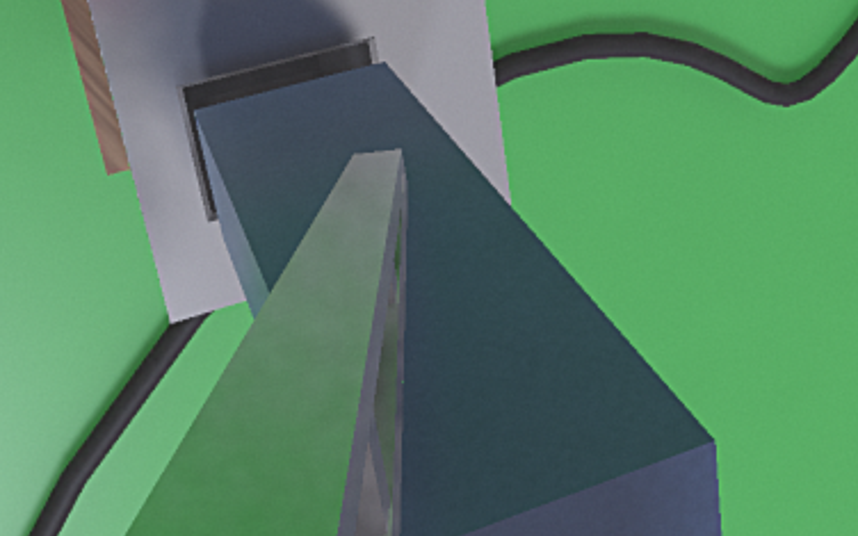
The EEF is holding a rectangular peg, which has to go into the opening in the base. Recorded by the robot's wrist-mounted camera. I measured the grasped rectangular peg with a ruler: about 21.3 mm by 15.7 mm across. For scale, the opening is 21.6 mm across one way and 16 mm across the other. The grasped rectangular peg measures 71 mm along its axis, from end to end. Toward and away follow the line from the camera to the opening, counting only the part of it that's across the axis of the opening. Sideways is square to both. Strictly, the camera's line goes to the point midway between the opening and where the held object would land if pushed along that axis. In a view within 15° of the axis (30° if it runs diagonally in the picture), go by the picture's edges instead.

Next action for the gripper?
It's lined up and straight, so slide it straight in.
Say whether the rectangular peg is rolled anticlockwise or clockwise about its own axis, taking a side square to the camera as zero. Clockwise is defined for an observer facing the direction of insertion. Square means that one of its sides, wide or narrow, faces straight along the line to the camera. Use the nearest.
Clockwise
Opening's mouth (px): (291, 129)
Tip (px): (303, 149)
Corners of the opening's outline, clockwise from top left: (182, 89), (370, 43), (390, 166), (212, 216)
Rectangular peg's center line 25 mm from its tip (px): (364, 253)
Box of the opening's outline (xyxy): [182, 43, 390, 216]
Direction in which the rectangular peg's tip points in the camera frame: [-0.35, -0.31, 0.88]
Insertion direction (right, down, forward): [-0.35, -0.31, 0.88]
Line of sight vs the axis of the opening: 25.5°
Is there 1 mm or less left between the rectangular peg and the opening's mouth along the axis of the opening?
No
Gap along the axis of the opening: 6 mm
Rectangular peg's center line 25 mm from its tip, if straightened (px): (364, 253)
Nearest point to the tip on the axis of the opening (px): (303, 150)
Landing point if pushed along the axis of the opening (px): (292, 129)
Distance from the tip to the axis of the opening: 0 mm
